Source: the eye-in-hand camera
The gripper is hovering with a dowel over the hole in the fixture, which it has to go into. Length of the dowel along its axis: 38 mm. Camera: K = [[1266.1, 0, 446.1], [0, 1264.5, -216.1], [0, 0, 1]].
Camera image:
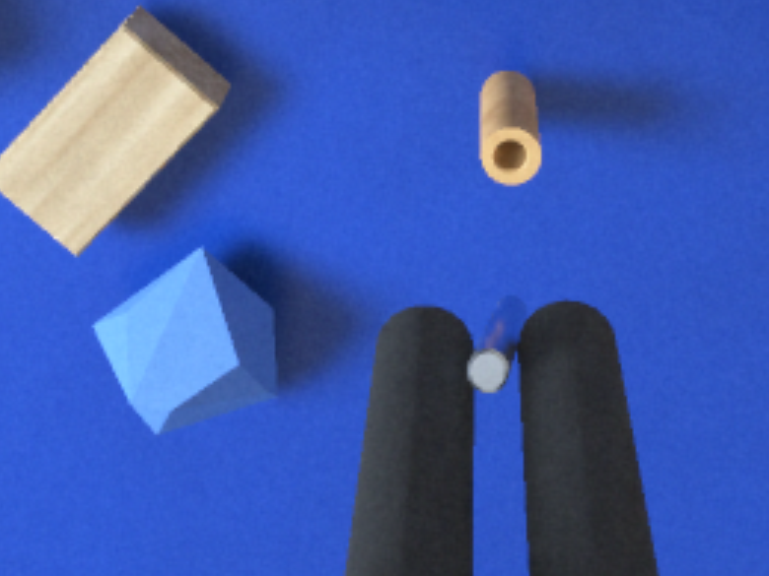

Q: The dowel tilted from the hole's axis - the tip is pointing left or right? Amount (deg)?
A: Right, 4°
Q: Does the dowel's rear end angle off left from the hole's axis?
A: Yes
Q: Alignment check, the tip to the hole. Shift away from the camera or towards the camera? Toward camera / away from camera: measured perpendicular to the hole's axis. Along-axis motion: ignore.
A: Towards
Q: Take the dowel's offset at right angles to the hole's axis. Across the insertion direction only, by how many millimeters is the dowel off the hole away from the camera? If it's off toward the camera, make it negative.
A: +6.1 mm
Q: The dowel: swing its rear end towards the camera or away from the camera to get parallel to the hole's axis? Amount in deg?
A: Away, 23°
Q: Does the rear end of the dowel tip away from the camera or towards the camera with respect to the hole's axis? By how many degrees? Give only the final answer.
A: Towards, 23°
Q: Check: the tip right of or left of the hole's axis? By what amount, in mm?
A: Left, 1.1 mm
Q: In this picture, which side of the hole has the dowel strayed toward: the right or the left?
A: It has strayed toward the left.
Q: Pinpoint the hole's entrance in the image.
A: [511, 156]
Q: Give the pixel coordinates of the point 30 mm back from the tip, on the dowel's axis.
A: [493, 356]
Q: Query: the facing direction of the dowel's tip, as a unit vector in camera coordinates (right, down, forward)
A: [0.12, 0.24, 0.96]
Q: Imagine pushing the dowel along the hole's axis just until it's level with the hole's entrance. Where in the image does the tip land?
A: [506, 192]
